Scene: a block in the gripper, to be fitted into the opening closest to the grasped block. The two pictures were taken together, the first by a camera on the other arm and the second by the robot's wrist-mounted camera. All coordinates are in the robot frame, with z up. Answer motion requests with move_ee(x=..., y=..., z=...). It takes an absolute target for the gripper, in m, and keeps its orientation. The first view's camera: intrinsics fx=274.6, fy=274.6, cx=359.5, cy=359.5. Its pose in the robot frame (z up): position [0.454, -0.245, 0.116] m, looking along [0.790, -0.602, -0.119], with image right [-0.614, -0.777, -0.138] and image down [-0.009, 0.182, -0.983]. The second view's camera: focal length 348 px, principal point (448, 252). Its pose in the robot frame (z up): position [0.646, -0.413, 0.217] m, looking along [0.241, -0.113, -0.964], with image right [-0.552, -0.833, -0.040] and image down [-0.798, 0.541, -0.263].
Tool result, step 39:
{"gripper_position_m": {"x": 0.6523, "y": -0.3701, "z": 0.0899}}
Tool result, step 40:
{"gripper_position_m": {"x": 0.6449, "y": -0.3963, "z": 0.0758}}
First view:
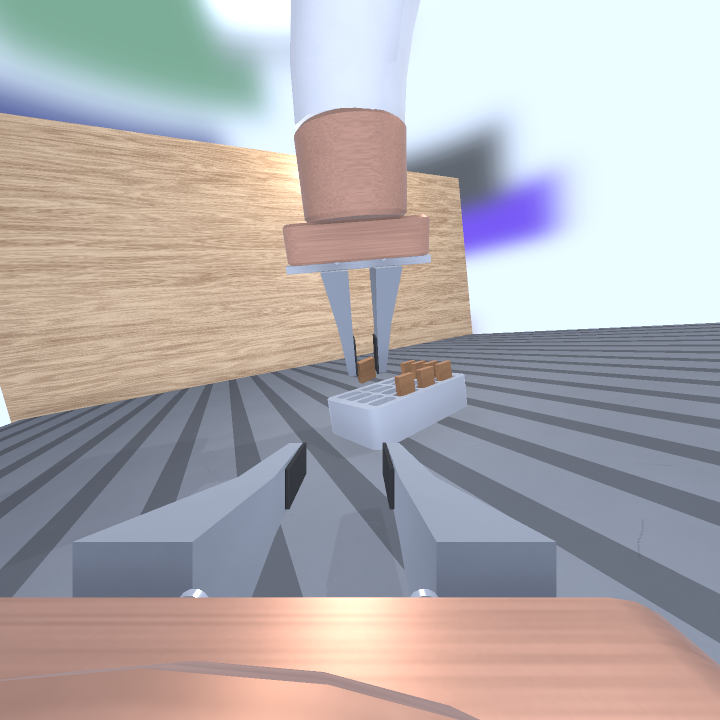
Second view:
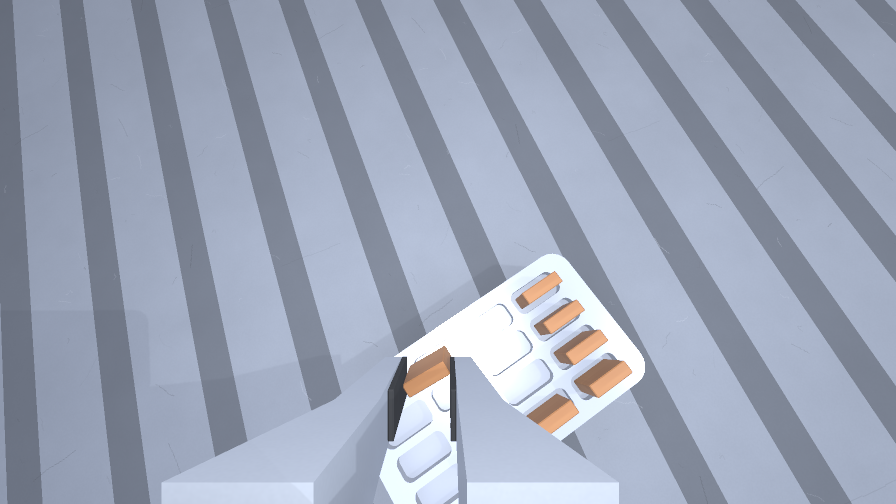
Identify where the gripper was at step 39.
{"x": 0.6523, "y": -0.3701, "z": 0.0899}
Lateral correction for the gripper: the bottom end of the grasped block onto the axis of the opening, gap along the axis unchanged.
move_ee(x=0.6437, y=-0.3992, z=0.0758)
